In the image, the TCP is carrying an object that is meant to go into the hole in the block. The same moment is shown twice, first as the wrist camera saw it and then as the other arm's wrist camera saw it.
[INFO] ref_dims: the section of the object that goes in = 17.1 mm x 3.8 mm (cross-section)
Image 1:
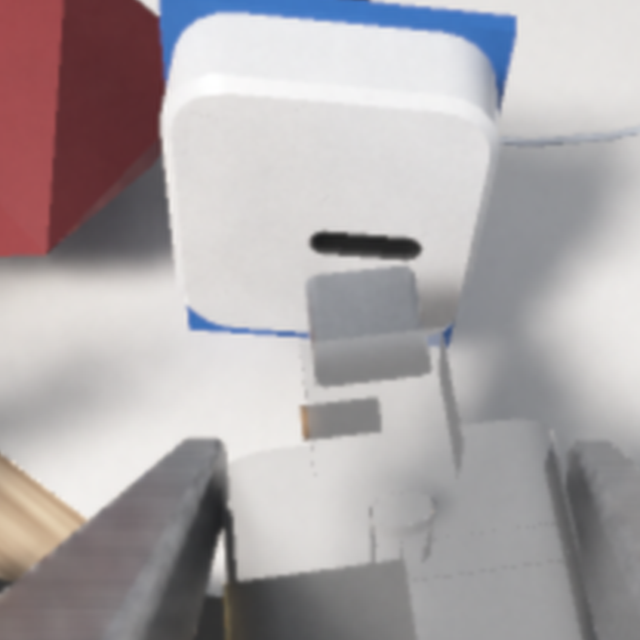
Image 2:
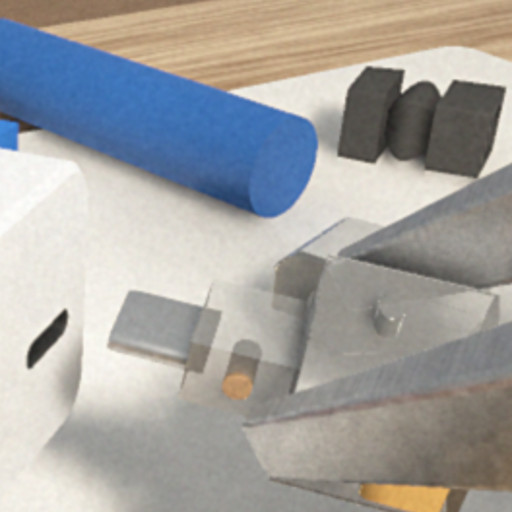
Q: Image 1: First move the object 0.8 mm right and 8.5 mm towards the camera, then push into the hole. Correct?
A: Not yet. That move goes the wrong way. Swing the object's back end 8.9° left and 7.4° towards the camera, pivoting on its tip. Roll it 5.3° clockwise, as seen from its back end. Move the object 0.8 mm right and 8.5 mm away from the camera. Then slide it straight in.

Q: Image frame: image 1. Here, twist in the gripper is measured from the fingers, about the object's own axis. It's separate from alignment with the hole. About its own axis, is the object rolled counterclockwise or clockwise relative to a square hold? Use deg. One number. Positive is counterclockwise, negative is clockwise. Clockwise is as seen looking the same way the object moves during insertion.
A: -0.6

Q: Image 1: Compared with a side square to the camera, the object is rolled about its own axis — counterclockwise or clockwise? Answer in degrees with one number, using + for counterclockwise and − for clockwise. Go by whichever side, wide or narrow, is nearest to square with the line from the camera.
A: -3.8
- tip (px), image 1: [359, 276]
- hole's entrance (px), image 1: [365, 246]
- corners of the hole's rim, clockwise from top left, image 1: [314, 233], [418, 241], [415, 258], [313, 250]
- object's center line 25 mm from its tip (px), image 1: [381, 423]
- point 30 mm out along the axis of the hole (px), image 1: [360, 392]
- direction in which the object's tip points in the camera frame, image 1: [-0.15, -0.87, 0.47]
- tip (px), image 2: [118, 318]
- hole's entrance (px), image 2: [47, 338]
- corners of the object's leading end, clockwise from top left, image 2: [130, 286], [127, 302], [105, 351], [108, 335]
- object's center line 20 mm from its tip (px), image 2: [227, 345]
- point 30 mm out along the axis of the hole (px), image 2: [199, 375]
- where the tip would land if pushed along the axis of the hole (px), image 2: [45, 301]
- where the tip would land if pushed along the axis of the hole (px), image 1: [361, 209]

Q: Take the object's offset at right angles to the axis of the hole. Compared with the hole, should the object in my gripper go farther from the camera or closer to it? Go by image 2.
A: It should go farther from the camera.

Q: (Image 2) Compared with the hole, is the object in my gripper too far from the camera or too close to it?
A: It's too close to the camera.
